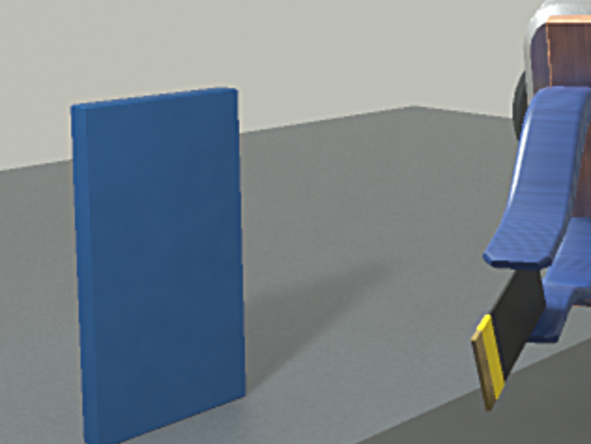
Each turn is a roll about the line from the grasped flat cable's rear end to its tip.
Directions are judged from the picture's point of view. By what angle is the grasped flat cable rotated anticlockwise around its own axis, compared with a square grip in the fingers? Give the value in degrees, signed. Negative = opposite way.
5.8
